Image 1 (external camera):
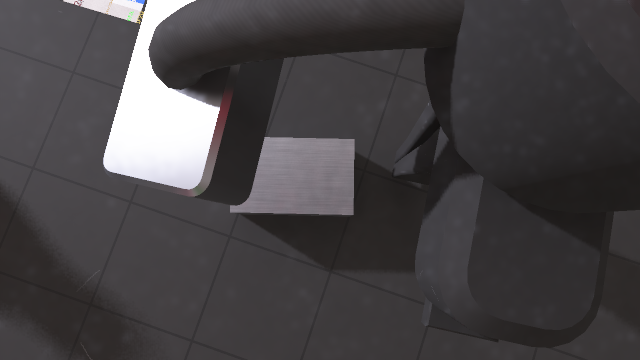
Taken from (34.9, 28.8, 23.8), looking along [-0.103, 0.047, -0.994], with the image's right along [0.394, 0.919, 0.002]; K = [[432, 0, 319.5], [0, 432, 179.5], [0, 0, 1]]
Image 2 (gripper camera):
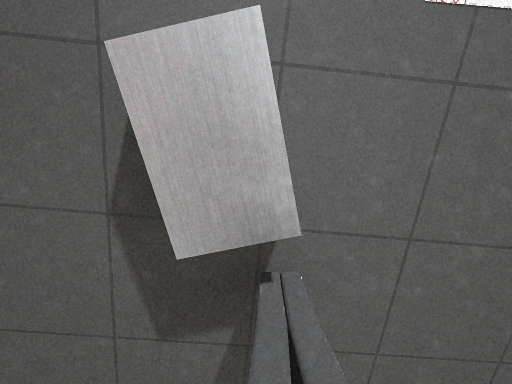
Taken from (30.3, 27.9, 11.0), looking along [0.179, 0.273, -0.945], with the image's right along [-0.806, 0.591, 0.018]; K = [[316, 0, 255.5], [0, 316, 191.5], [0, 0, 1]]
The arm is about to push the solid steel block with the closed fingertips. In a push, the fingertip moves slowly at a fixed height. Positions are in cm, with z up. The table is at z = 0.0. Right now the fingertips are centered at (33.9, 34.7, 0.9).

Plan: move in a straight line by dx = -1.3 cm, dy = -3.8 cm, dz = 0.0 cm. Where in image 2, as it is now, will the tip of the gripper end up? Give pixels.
(247, 200)

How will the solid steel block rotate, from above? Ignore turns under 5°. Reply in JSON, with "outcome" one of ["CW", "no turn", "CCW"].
{"outcome": "no turn"}
